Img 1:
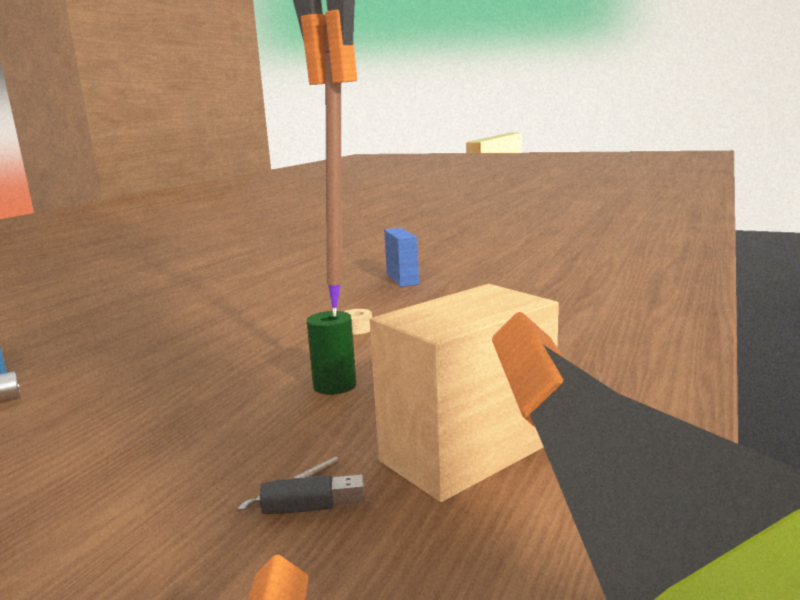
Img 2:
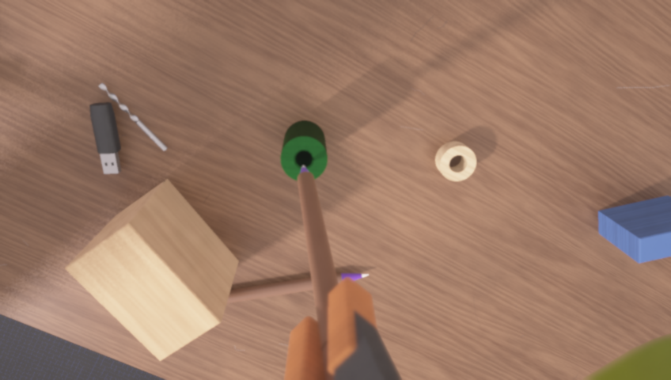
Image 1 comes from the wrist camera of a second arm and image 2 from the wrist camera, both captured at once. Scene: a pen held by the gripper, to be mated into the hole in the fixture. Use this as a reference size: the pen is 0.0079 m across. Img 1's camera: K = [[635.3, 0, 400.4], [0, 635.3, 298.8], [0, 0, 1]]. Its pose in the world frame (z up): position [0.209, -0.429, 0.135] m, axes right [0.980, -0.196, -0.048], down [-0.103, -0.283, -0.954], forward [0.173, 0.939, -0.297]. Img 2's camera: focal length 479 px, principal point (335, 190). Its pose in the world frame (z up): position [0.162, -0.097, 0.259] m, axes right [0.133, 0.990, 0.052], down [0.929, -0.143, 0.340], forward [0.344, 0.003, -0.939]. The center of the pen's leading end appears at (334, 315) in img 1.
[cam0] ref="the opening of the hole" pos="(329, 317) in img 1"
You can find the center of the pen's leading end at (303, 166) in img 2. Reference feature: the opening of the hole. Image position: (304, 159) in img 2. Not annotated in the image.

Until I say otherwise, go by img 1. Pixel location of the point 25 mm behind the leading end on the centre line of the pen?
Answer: (334, 268)
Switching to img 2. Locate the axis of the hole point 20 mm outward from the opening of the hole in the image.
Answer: (303, 171)
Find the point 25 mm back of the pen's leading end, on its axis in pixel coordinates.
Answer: (306, 185)
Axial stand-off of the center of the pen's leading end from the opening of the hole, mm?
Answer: 1.2 mm
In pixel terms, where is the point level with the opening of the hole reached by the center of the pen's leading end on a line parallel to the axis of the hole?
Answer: (303, 165)
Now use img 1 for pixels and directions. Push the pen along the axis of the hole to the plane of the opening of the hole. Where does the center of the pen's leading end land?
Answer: (334, 317)
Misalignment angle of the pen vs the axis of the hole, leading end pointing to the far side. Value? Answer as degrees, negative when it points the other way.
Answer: -4.1
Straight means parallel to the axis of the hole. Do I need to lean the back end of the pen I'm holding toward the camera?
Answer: Yes.
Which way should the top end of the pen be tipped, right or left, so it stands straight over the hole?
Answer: It should be tipped left.
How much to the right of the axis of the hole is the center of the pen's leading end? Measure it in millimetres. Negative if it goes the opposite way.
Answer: 3.0
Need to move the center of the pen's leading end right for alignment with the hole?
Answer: no
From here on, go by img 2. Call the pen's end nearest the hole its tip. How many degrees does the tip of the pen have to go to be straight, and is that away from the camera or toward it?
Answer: 3.8°, away from the camera
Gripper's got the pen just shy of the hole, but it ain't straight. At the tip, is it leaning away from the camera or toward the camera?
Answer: Toward
